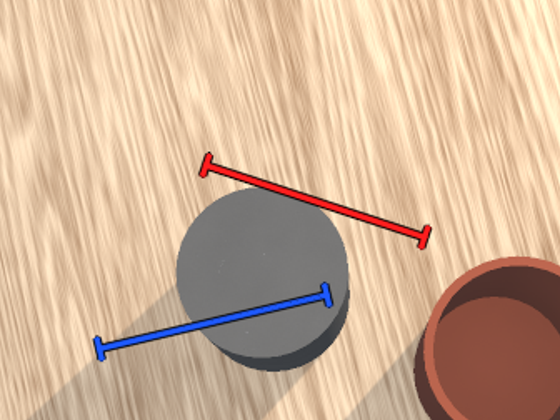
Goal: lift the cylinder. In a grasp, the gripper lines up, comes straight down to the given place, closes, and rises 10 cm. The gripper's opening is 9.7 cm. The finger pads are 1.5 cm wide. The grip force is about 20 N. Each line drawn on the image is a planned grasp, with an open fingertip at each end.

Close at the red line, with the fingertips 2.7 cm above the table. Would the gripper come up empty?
Yes
